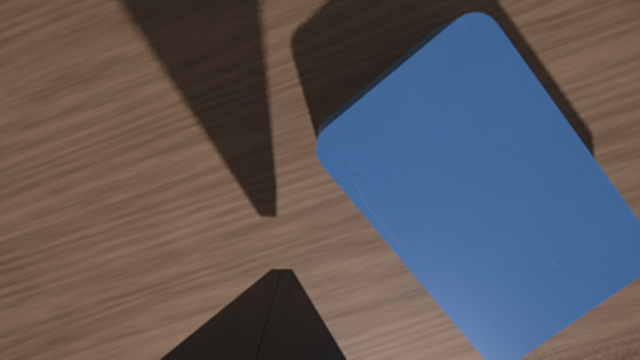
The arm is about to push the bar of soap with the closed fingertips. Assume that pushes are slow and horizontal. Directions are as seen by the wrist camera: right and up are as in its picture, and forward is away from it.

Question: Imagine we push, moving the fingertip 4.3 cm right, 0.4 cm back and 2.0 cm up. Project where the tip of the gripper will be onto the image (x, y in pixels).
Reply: (438, 211)

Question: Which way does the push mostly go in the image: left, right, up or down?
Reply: right

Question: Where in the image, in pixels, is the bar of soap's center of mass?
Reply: (474, 192)

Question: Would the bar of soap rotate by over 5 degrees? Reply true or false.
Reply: false
